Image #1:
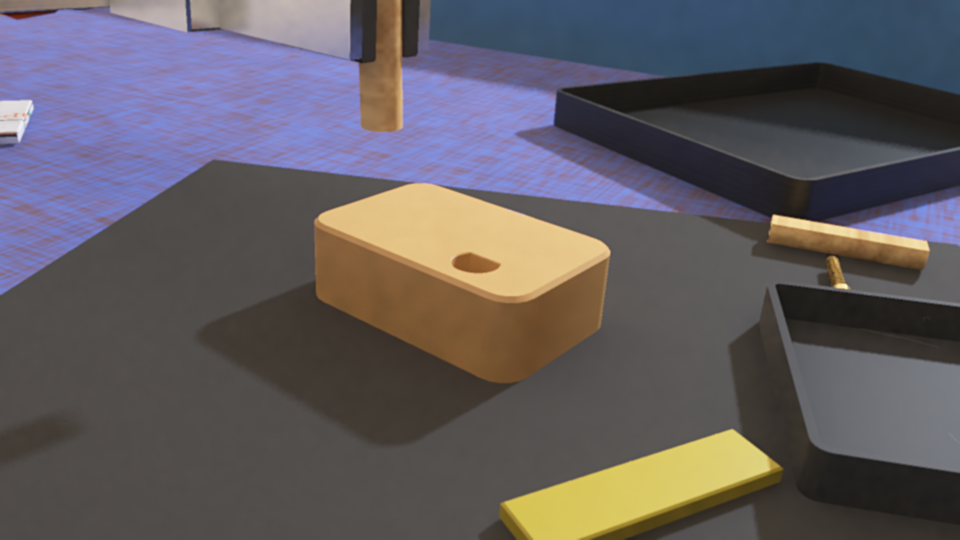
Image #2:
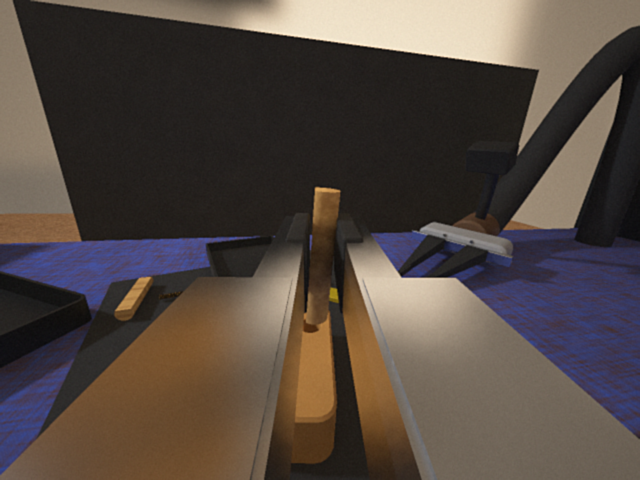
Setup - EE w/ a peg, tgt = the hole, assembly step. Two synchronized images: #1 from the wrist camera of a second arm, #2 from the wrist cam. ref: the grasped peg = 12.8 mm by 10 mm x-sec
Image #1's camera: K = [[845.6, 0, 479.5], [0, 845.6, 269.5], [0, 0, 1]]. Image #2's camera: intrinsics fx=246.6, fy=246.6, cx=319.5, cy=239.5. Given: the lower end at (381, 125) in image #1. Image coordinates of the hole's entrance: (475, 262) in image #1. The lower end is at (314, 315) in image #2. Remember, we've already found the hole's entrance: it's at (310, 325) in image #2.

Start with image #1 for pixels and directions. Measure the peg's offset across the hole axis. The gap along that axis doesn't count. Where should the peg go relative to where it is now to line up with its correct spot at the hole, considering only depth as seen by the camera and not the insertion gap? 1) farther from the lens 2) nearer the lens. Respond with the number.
2

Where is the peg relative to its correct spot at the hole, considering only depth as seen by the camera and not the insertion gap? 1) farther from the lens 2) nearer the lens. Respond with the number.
1

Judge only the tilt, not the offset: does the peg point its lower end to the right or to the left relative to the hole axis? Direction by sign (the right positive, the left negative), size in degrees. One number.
1

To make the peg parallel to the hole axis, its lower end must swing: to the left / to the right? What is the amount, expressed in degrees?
left, 1°

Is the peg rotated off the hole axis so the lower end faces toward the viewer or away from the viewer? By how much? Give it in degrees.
away, 2°

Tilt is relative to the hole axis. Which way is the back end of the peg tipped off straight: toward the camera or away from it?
The back end is tipped toward the camera.
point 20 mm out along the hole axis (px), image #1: (479, 199)
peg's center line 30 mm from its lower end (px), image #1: (379, 25)
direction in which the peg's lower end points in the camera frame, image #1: [-0.03, 0.89, 0.46]
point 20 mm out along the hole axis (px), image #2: (310, 298)
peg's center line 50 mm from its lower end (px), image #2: (322, 211)
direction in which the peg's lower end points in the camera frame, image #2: [-0.08, 0.95, 0.31]
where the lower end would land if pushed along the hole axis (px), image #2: (312, 371)
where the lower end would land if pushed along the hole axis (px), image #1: (381, 229)

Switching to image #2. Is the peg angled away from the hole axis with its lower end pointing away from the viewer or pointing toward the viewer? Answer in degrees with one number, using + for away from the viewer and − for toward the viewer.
0
